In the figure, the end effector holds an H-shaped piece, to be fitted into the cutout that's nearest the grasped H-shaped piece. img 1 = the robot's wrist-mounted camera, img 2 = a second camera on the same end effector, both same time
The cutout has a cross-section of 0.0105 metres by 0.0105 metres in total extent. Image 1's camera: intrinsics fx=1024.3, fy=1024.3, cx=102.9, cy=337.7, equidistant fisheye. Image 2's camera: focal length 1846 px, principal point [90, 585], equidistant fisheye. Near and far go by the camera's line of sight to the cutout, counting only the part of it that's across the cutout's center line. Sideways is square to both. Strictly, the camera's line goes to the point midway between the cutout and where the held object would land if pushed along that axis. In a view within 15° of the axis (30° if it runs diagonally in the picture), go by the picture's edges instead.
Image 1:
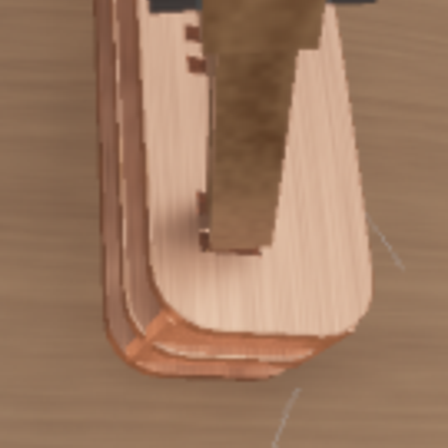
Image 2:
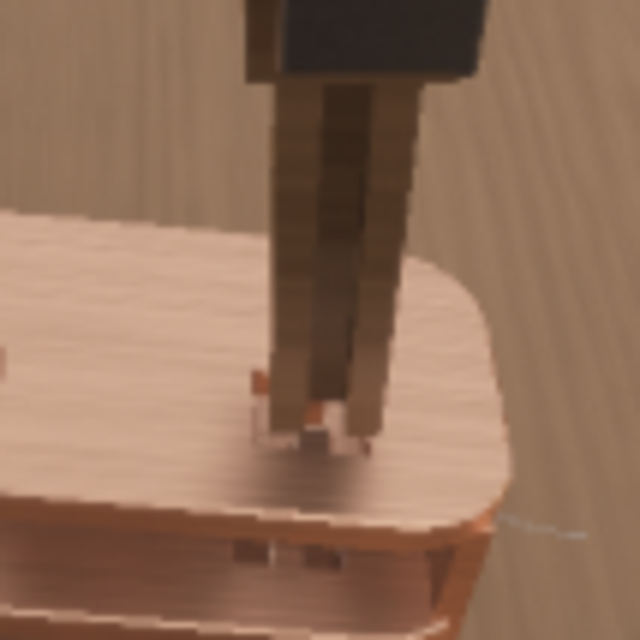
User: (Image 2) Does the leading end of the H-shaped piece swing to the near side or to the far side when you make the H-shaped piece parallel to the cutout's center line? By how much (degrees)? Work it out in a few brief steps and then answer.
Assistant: If it were straight, the H-shaped piece would be seen about 50° from end-on
It's seen about 31° from end-on
Its top leans 50 - 31 = 19° to the near side, so its leading end points to the far side
So: 19° to the near side
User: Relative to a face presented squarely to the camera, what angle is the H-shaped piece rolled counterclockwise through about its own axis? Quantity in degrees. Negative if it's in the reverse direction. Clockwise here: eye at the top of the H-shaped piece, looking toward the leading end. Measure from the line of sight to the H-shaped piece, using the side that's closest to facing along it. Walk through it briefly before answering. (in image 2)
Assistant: Across its leading end, its midline runs from [268, 386] to [378, 387]
Square to the camera, that would run from [268, 382] to [378, 391]
So it's rolled about 5° counterclockwise
So: 5
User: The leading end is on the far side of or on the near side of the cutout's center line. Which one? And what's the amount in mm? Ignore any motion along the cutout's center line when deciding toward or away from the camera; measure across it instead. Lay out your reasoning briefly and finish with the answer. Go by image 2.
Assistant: Image 2: leading end at [323, 386], cutout at [311, 410]
Image 1: leading end at [238, 222], cutout at [228, 223]
Let g be the gap along the axis, d the offset away from image 2's camera, and s the offset to the right in image 2
s ≈ 0.6 mm
In image 2 it looks 2.4 mm out along the axis: 0.76 g + 0.65 d = 2.4
In image 1 it looks 1.0 mm across the axis (right is positive): 0.85 d + 0.53 s = 1.0
Solving: g = 2.5 mm, d = 0.8 mm
So: 0.8 mm to the far side
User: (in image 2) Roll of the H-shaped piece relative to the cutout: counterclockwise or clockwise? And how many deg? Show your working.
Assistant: Across its leading end, its midline runs from [268, 386] to [378, 387]
Matched to the cutout, that would run from [268, 386] to [378, 387]
So it's rolled about 0°
So: 0°
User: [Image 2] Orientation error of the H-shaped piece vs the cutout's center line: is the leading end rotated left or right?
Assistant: right
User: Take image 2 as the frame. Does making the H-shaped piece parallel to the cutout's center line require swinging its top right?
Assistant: yes
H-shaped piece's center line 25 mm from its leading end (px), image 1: [245, 135]
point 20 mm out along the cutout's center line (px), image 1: [275, 174]
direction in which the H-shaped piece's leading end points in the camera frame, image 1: [0.07, 0.41, 0.91]
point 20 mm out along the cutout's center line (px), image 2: [348, 239]
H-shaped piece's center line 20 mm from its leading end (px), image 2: [331, 265]
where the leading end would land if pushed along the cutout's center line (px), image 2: [319, 406]
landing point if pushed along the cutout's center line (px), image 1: [233, 227]
